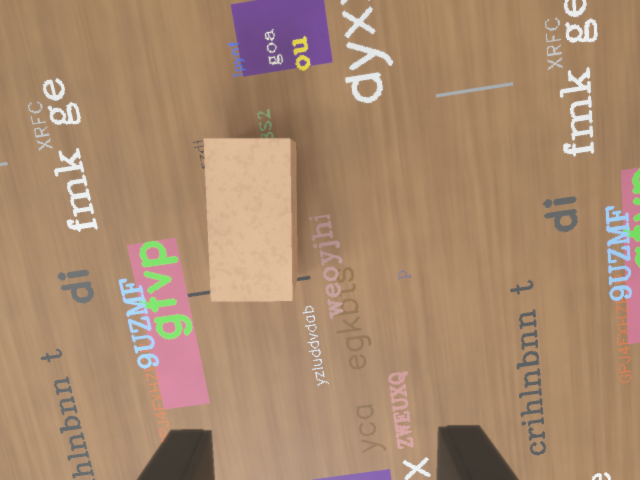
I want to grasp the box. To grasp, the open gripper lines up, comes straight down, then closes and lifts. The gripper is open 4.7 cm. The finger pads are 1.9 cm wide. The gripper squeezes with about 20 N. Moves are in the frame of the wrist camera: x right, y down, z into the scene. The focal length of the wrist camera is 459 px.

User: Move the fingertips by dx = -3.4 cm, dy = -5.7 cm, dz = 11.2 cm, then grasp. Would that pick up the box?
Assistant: Yes.
